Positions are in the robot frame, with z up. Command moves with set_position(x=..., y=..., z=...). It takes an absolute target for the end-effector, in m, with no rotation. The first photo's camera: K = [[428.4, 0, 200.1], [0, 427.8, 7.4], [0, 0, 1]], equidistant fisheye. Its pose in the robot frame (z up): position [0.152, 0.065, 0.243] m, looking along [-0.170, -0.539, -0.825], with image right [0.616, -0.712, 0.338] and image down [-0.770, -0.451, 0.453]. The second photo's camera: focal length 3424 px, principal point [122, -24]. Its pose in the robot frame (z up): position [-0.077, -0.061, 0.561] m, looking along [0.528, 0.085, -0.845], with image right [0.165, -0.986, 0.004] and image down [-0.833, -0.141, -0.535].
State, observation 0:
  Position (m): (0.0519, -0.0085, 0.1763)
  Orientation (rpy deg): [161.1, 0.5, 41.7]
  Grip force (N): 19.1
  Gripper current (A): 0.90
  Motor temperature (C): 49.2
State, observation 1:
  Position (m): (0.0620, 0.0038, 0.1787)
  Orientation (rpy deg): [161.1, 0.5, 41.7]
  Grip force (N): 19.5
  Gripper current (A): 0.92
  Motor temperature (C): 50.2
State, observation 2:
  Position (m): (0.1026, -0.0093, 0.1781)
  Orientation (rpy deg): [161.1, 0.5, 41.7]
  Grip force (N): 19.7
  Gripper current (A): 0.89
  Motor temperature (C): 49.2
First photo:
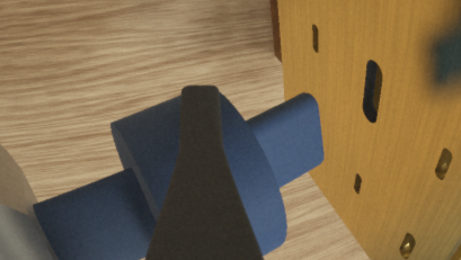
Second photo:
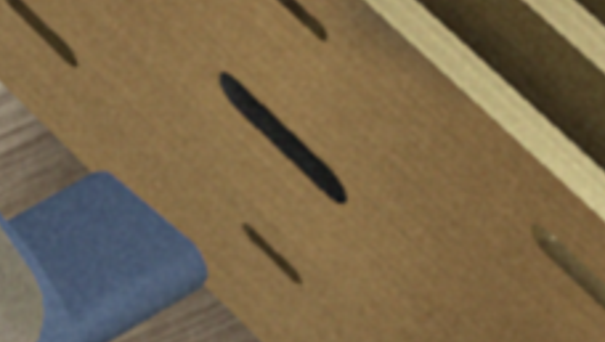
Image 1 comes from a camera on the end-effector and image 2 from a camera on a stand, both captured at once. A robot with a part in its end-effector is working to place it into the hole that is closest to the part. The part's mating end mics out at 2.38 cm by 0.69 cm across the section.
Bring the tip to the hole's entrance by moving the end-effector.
set_position(x=0.1196, y=-0.0236, z=0.1755)

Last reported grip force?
19.7 N

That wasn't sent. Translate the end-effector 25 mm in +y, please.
set_position(x=0.1026, y=0.0157, z=0.1781)

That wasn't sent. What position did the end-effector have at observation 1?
(0.0620, 0.0038, 0.1787)

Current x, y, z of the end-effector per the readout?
(0.1026, -0.0093, 0.1781)
